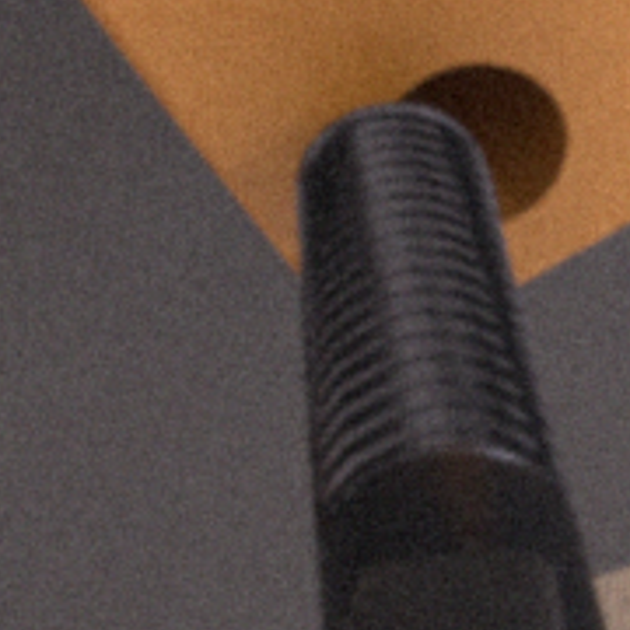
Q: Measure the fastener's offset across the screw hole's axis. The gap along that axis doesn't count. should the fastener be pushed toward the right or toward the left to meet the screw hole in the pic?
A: toward the right
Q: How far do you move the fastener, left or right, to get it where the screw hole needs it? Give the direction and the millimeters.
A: 9 mm right
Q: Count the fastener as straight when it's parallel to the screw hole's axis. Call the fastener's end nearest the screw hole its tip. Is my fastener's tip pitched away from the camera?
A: Yes.
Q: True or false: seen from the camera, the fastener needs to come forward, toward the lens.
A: False
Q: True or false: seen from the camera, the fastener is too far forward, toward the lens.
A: True
